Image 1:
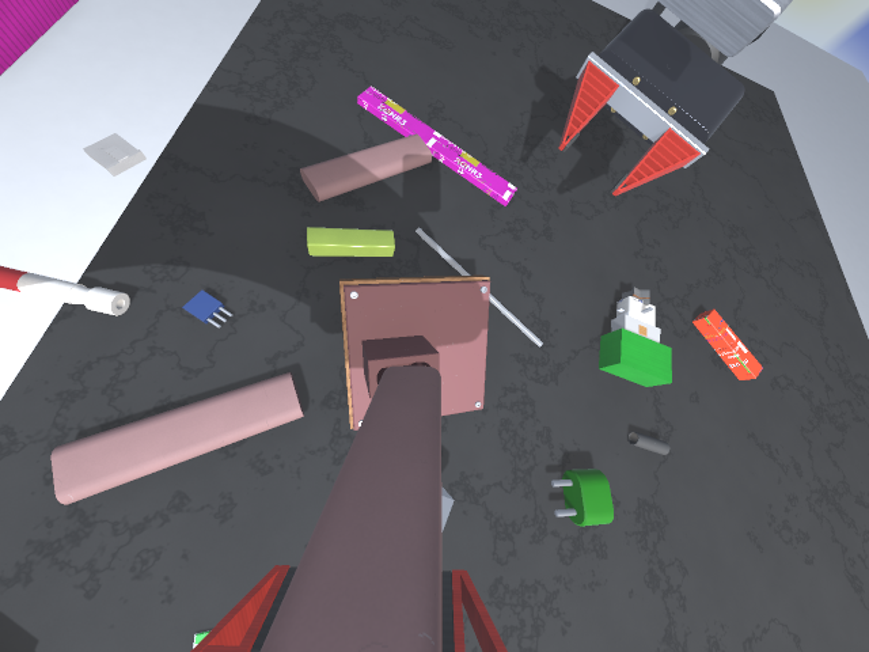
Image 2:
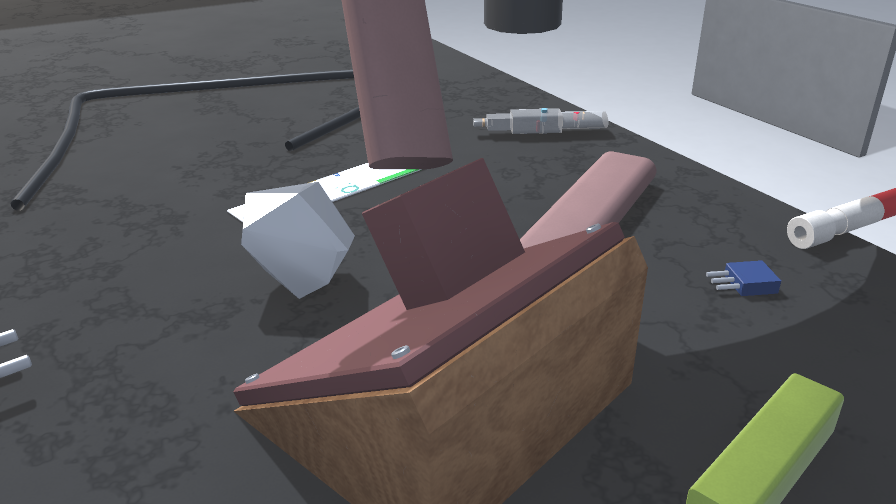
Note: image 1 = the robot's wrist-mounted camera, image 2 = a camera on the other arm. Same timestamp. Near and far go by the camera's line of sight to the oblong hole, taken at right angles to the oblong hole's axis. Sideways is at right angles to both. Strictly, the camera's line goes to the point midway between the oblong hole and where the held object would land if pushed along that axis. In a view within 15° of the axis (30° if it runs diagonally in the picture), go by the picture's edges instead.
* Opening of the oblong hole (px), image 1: [405, 375]
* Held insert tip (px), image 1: [411, 378]
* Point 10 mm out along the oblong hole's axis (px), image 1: [409, 383]
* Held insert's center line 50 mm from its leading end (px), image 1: [399, 436]
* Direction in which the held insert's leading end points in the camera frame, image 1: [0.02, -0.26, 0.97]
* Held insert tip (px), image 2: [411, 163]
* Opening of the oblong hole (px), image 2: [423, 184]
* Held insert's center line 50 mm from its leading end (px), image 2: [387, 18]
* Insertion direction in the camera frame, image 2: [0.41, 0.91, 0.09]
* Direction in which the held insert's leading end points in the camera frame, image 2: [0.17, 0.98, -0.11]
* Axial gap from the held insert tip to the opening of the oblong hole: 8 mm
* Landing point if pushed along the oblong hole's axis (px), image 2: [421, 185]
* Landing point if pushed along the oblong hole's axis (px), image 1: [408, 373]
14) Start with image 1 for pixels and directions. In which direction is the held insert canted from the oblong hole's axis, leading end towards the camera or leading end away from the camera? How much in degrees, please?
Away, 8.7°
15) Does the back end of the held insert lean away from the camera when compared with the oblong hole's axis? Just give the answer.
No
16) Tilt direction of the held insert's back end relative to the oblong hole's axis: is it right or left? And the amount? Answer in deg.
Left, 16.8°
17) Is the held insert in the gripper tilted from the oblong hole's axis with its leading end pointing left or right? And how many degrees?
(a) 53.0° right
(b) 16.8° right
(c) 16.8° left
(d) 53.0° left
b
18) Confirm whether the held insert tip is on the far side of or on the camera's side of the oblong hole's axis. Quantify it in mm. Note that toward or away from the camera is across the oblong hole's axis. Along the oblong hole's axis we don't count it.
Camera's side, 1 mm
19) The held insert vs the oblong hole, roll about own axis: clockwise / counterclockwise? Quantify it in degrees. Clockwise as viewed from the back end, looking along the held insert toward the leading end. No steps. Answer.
0.0°
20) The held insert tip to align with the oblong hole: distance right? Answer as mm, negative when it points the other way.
-2
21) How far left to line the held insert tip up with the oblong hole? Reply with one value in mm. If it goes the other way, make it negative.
2
